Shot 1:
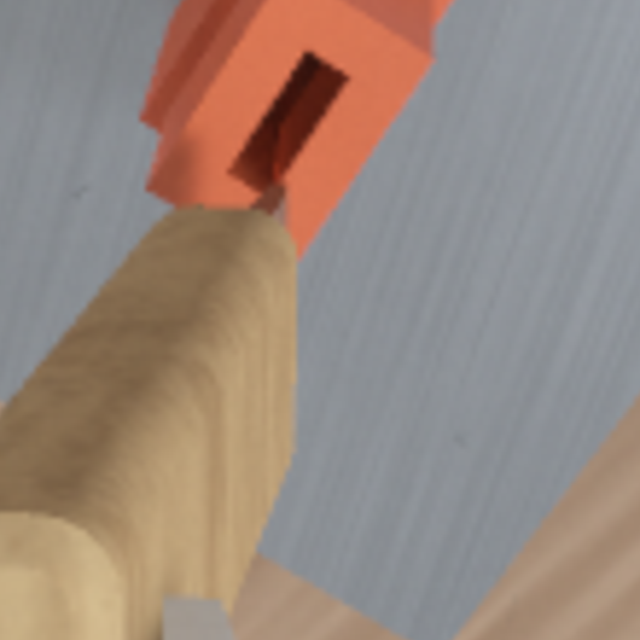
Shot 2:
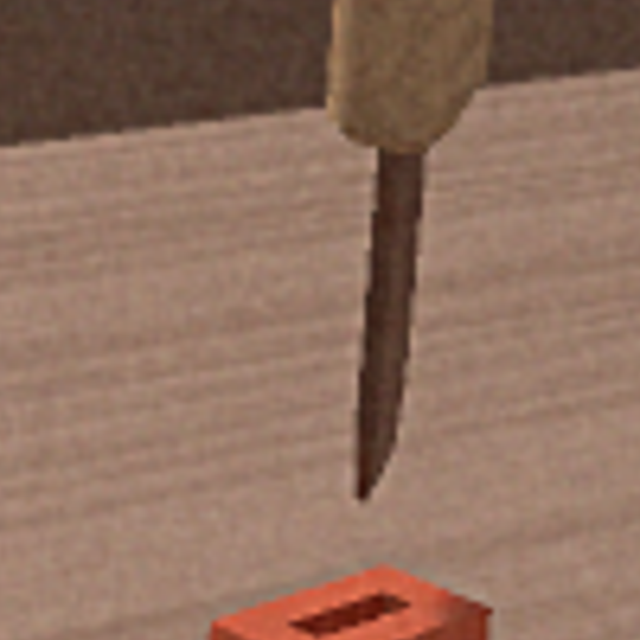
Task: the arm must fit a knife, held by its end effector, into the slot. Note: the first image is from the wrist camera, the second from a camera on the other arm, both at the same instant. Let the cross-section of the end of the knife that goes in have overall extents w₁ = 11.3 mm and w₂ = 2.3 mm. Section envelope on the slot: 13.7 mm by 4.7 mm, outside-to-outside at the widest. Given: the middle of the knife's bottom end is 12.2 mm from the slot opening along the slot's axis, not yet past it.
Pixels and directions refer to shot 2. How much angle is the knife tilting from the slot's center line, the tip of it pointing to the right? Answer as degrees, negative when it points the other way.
-2.3

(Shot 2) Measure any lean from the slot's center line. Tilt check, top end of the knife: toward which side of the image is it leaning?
Right

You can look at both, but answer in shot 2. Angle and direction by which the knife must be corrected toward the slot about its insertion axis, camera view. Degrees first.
31.7° clockwise

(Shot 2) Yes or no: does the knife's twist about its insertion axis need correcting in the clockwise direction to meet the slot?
Yes

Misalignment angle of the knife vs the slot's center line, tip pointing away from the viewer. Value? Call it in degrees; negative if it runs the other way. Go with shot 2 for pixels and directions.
8.6

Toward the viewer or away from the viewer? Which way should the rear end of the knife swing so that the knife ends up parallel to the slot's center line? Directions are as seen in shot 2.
away

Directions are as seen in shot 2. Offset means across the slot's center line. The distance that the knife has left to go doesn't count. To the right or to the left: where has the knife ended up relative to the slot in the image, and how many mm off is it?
To the right, 1.7 mm

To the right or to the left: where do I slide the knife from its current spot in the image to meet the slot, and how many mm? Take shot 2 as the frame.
To the left, 1.7 mm

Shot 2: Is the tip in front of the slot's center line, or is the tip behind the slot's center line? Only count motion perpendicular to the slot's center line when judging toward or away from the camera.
behind

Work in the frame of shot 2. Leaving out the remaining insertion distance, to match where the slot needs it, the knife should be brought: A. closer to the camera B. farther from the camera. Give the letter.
A
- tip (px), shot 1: (279, 244)
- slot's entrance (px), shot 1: (287, 125)
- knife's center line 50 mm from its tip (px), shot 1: (198, 388)
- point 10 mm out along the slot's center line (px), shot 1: (283, 159)
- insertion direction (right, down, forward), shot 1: [0.06, -0.45, 0.89]
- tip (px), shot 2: (374, 476)
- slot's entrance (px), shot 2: (351, 614)
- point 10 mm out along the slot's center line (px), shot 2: (355, 520)
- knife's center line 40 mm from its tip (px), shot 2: (408, 87)
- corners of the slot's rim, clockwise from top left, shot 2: (286, 624), (384, 591), (416, 605), (318, 638)
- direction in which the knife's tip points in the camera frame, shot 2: [-0.07, 0.78, 0.63]
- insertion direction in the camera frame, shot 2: [-0.03, 0.86, 0.50]
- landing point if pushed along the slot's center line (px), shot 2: (369, 590)
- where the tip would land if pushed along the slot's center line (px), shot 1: (285, 199)

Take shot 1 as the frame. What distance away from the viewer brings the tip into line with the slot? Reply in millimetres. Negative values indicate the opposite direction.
-7.0
